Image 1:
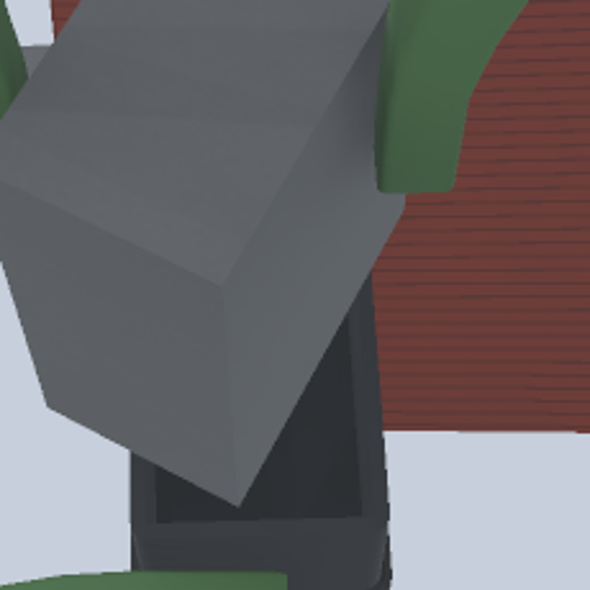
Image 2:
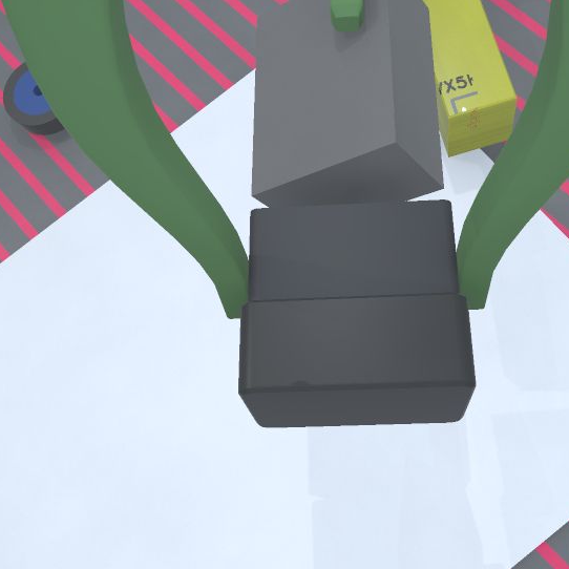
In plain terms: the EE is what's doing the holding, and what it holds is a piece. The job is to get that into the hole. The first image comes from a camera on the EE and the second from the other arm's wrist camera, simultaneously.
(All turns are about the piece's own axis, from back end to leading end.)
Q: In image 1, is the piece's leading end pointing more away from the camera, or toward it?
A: Away

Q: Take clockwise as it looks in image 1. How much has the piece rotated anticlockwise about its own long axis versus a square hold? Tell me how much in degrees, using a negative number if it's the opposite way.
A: -30
